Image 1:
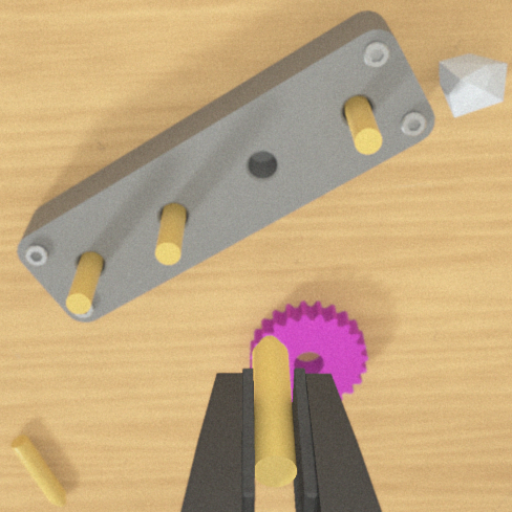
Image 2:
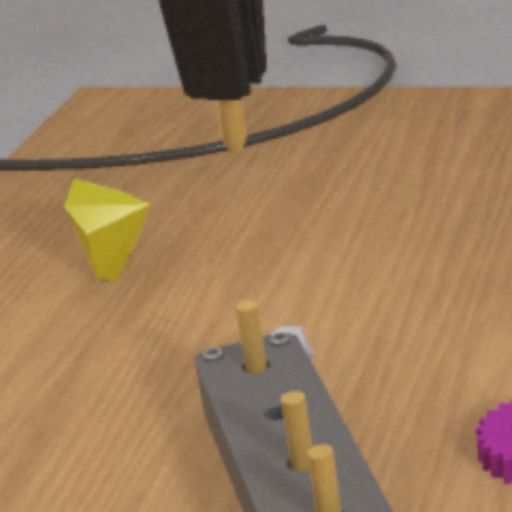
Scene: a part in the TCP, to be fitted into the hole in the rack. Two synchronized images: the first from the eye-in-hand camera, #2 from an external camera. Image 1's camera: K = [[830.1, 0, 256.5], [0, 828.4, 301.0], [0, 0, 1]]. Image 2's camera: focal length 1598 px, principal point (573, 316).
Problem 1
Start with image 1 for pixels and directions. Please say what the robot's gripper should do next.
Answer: It's lined up and straight, so push it straight in.
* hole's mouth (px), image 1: (262, 166)
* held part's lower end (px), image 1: (269, 342)
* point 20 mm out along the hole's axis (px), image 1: (264, 200)
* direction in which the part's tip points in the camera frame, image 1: [-0.01, -0.54, 0.84]
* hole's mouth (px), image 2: (278, 411)
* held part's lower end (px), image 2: (236, 150)
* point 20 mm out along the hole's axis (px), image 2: (268, 348)
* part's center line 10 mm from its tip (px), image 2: (230, 113)
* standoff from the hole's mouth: 77 mm
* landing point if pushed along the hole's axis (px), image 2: (277, 411)
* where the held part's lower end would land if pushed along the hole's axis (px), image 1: (261, 165)

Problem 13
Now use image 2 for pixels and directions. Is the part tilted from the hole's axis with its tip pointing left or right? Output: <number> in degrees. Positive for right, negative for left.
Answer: -0.6
